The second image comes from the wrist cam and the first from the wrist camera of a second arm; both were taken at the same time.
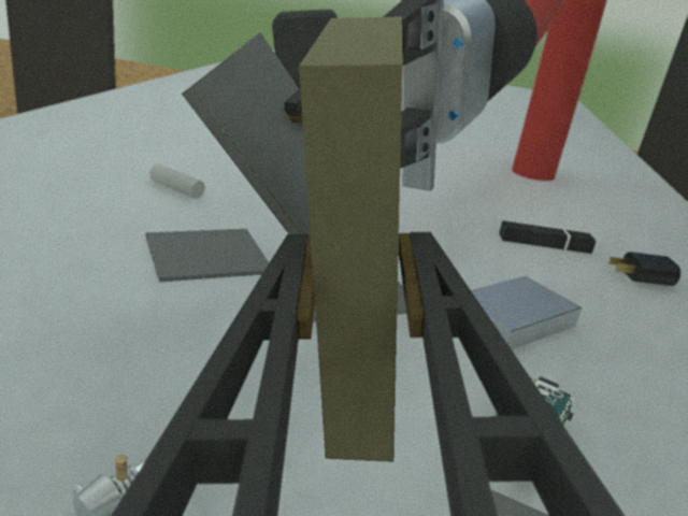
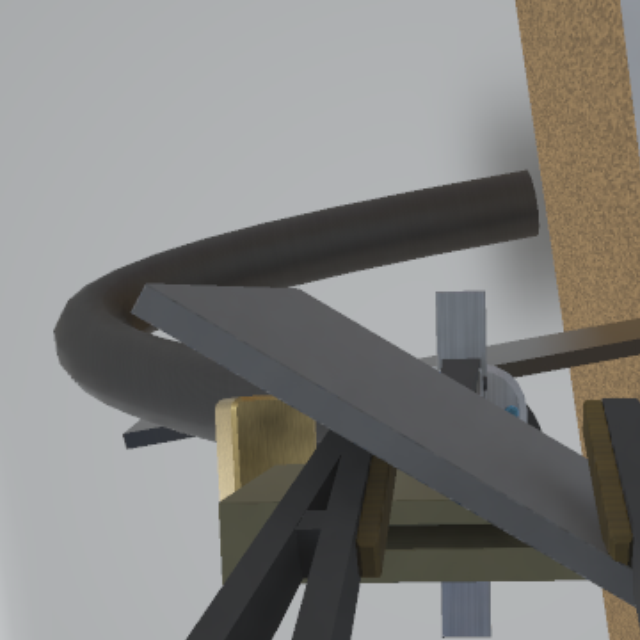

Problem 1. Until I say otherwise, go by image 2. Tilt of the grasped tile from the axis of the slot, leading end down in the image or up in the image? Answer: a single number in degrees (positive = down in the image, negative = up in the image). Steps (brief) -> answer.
Leading end at (462,395)
50 mm back along its center line: (446,437)
If it were straight, that would be at (450,425)
The difference has a component of 11.6 px down in the image
At about 8.03 px/mm, that's 11.6 / 8.03 = 1.4 mm
Its tail end leans asin(1.4 / 50) = 2° that way, so its leading end points up in the image
Answer: -2
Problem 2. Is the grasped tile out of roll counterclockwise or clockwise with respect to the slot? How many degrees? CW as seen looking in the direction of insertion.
clockwise, 32°
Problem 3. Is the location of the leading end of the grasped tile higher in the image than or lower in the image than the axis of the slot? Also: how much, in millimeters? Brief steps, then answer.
Leading end at (462,395), slot at (464,536)
Gap along the axis ≈ 2.9 mm
Pushed straight in, it lands at (462,394)
Its miss has a component of 142.3 px up in the image
Scale that way ≈ 5.51 px/mm
Offset = 142.3 / 5.51 = 25.8 mm
Answer: higher, 25.8 mm
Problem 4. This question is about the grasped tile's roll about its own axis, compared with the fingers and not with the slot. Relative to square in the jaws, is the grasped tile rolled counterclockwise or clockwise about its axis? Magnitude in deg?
clockwise, 32°
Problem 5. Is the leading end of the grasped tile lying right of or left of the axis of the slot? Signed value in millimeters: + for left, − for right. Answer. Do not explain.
0.3
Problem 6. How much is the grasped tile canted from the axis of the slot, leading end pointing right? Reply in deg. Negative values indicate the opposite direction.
1
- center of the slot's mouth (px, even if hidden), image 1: (364,204)
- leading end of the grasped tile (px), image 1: (268,199)
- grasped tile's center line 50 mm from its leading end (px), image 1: (300,136)
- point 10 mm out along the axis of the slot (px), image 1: (366,188)
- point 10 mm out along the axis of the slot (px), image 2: (462,549)
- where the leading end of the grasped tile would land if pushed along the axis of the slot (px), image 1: (266,204)
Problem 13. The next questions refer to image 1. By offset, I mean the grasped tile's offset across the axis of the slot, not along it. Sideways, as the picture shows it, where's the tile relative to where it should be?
Too far left
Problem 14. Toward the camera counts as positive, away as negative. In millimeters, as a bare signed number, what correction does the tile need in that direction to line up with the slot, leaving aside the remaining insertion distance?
8.2
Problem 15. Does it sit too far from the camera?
Yes.
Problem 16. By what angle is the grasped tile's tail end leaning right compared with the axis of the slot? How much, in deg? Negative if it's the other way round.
1
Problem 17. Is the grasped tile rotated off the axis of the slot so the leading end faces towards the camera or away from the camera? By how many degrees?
away, 1°
